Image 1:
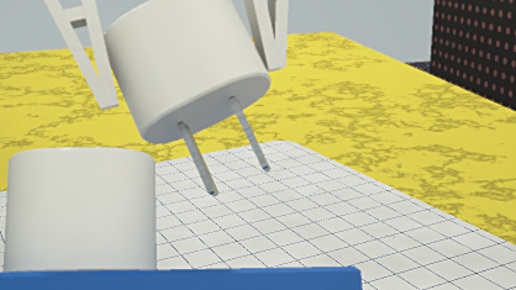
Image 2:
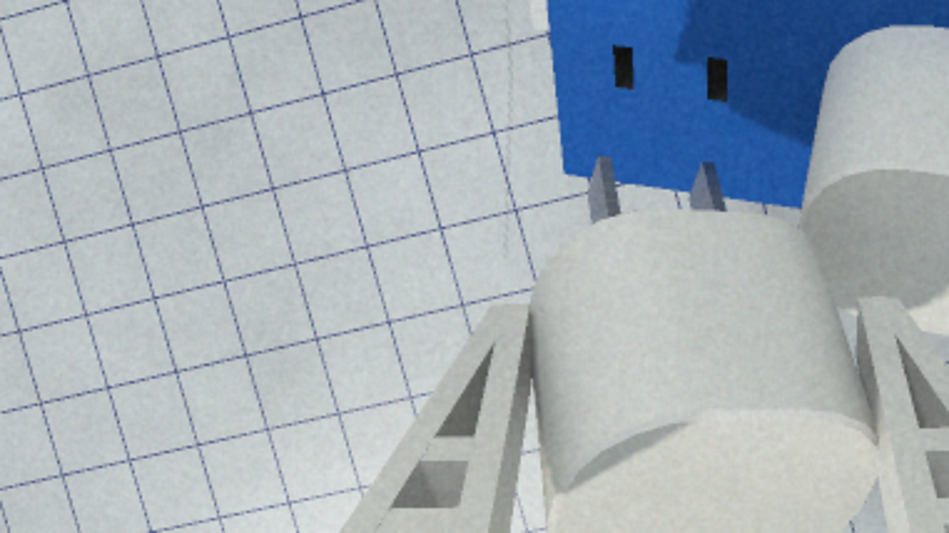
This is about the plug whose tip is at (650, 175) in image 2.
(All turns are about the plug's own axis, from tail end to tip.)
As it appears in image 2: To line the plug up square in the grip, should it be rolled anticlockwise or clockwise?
anticlockwise
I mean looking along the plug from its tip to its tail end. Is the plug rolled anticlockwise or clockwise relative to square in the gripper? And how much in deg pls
anticlockwise, 16 degrees
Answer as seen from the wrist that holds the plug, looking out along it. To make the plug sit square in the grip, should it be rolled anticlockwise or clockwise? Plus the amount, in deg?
anticlockwise, 16 degrees
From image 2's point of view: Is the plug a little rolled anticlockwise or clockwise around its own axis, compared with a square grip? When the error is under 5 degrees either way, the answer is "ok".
clockwise
